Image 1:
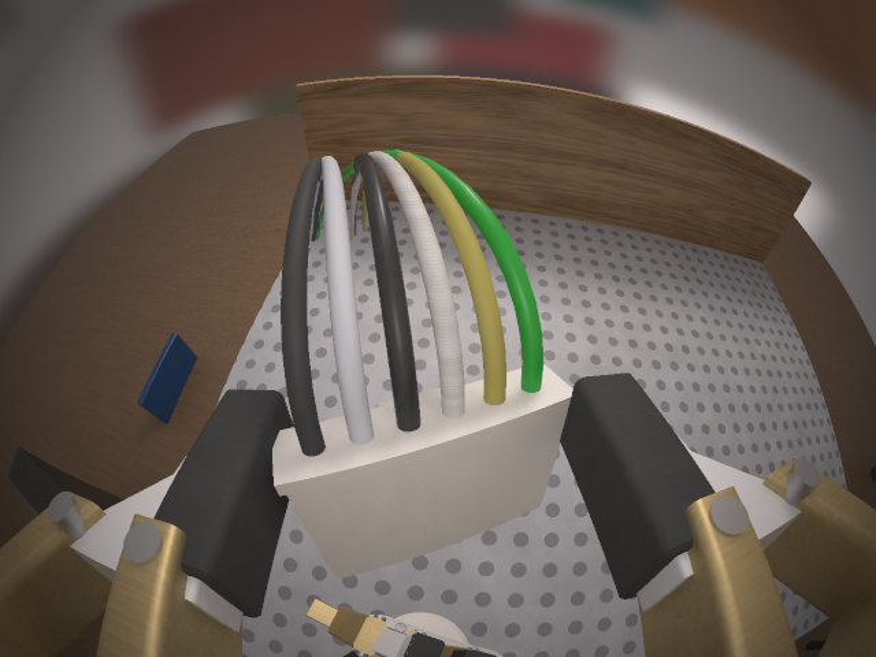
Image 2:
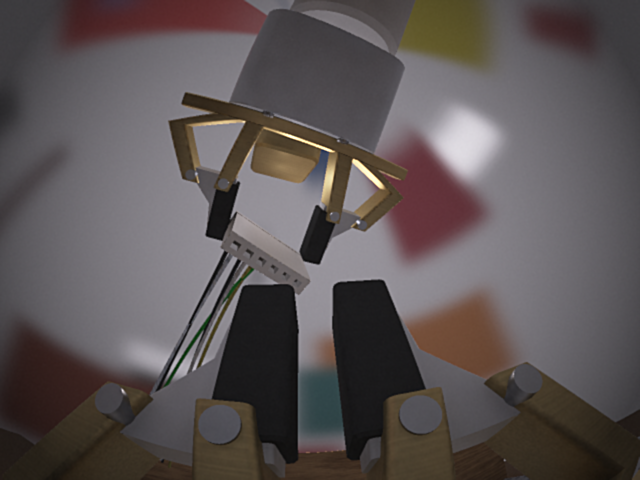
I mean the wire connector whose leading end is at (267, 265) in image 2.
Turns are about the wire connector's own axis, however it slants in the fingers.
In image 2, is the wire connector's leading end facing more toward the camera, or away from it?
toward

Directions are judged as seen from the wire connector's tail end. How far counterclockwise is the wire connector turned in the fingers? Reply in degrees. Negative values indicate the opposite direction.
19.6
